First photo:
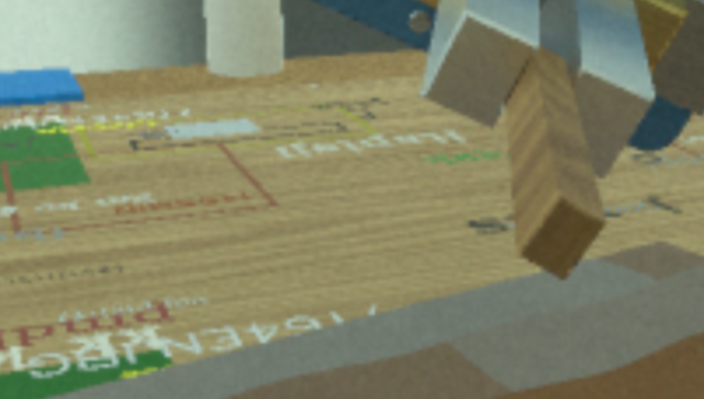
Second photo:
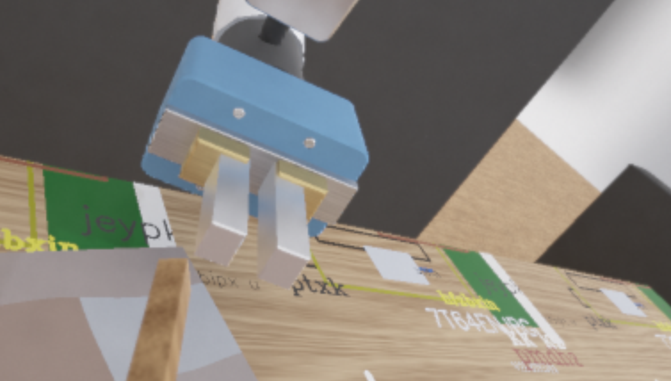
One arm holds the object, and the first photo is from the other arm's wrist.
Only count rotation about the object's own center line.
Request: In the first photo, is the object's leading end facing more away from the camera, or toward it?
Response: Toward

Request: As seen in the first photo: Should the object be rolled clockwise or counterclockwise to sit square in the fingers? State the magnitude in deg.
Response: 6.0 degrees counterclockwise
